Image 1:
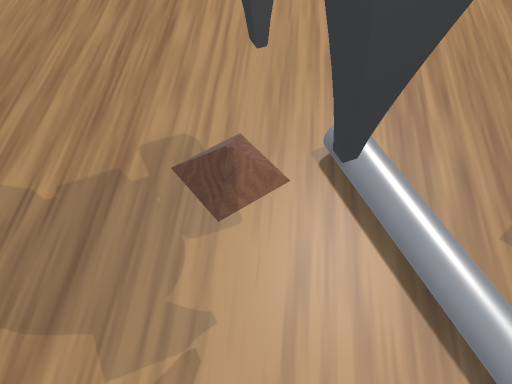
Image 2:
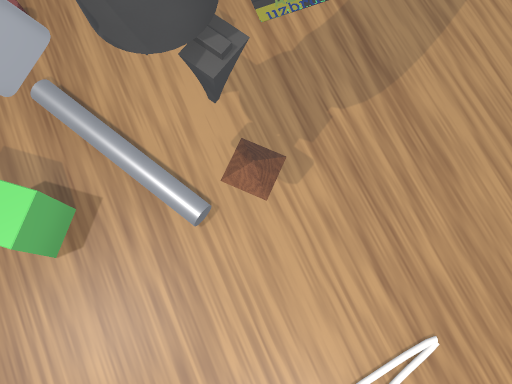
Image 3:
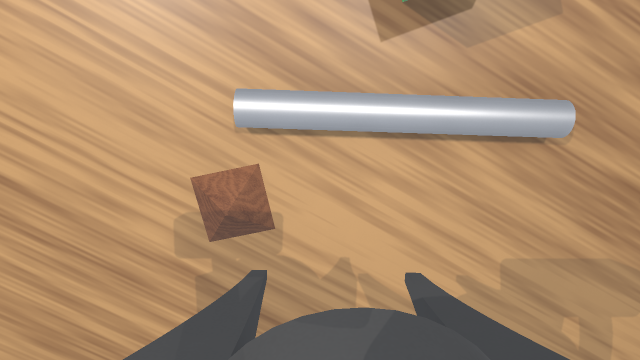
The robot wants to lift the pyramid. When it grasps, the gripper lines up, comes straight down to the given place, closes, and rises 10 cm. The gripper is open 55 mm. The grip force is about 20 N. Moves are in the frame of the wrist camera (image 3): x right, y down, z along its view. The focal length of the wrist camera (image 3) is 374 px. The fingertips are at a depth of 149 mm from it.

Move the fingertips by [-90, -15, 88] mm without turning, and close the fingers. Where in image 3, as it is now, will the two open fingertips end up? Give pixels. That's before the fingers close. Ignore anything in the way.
[144, 214] and [232, 216]

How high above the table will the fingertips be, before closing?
8 mm

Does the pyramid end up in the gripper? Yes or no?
No

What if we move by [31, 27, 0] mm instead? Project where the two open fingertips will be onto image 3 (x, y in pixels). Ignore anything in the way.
[345, 342] and [483, 344]

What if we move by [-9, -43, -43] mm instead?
[213, 161] and [408, 165]

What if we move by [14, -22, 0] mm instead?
[301, 218] and [439, 220]

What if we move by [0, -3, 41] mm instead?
[278, 247] and [386, 249]
